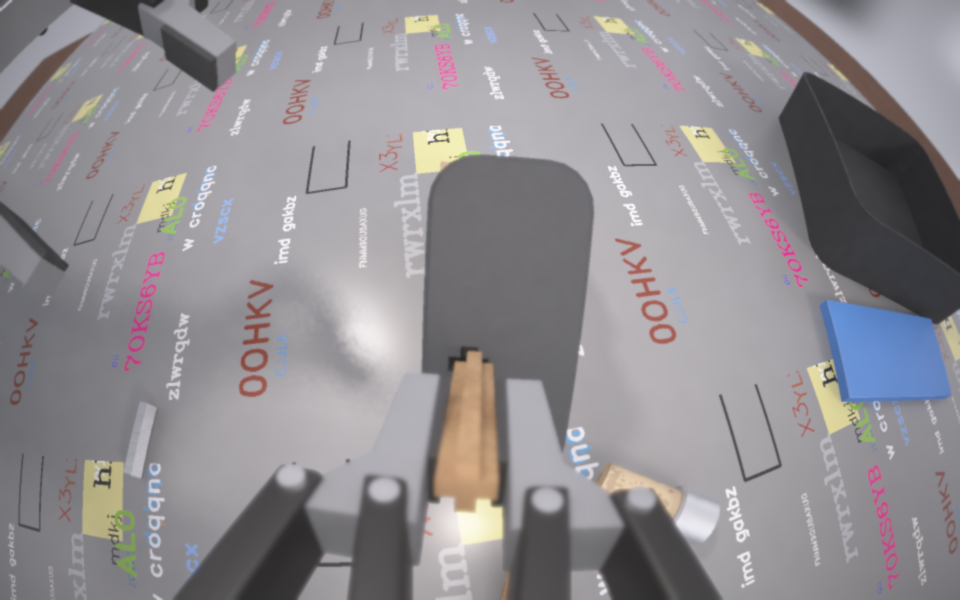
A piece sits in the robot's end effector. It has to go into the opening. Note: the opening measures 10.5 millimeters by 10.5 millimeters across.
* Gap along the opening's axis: 1.1 mm
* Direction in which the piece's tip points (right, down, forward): [0.01, -0.23, 0.97]
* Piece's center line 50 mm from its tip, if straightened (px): [466, 483]
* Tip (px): [473, 369]
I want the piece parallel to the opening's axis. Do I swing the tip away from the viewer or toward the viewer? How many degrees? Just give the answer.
0 deg
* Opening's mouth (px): [468, 365]
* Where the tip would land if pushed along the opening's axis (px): [473, 367]
